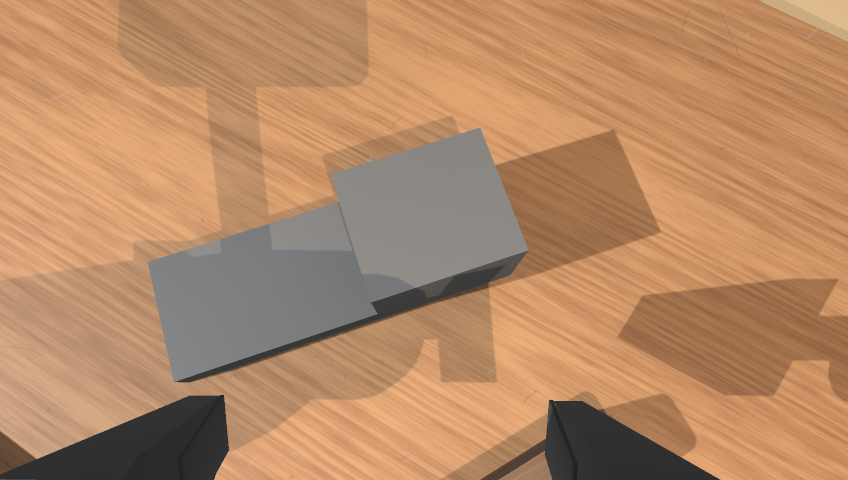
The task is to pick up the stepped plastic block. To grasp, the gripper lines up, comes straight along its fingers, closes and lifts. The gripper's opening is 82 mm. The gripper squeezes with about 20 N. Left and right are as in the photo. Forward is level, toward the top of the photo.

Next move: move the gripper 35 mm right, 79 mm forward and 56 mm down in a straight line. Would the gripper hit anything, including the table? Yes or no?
Yes
